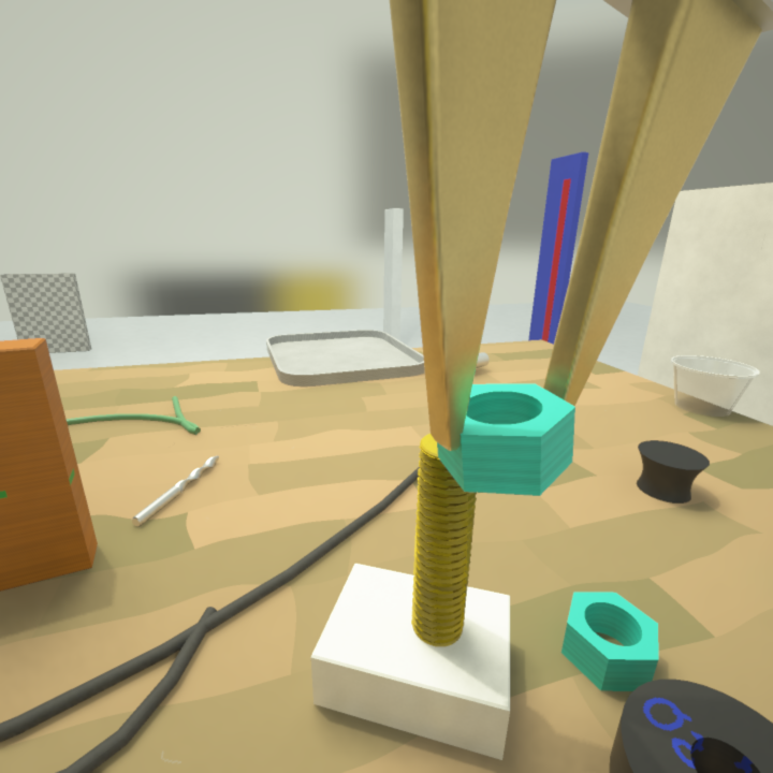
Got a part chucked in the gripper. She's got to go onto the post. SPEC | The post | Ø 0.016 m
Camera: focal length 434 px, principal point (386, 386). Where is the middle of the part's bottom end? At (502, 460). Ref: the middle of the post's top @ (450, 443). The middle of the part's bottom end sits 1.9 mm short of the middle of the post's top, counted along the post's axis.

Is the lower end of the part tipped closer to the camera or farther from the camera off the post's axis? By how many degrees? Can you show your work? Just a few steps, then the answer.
Lower end at (502, 460)
10 mm back along its center line: (501, 421)
If it were straight, that would be at (507, 420)
The difference has a component of 1.3 px closer to the camera
At about 1.8 px/mm, that's 1.3 / 1.8 = 0.7 mm
Its top leans asin(0.7 / 10) = 4° that way, so its lower end points farther from the camera
Final answer: Farther, 4°

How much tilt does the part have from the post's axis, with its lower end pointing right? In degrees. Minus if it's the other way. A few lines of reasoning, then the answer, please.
Lower end at (502, 460)
10 mm back along its center line: (501, 421)
If it were straight, that would be at (507, 420)
The difference has a component of 5.6 px left
At about 4.71 px/mm, that's 5.6 / 4.71 = 1.2 mm
Its top leans asin(1.2 / 10) = 7° that way, so its lower end points right
Final answer: 7

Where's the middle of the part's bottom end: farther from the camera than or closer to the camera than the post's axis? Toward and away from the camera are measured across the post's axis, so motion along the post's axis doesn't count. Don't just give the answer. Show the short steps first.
Lower end at (502, 460), post at (450, 443)
Gap along the axis ≈ 1.9 mm
Pushed straight on, it lands at (501, 467)
Its miss has a component of 18.4 px closer to the camera
Scale that way ≈ 1.93 px/mm
Offset = 18.4 / 1.93 = 9.5 mm
Final answer: Closer
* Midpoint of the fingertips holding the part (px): (500, 436)
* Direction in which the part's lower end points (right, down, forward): [0.12, 0.92, 0.37]
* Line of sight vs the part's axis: 58°
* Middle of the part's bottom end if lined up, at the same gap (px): (450, 436)
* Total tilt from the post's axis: 8°
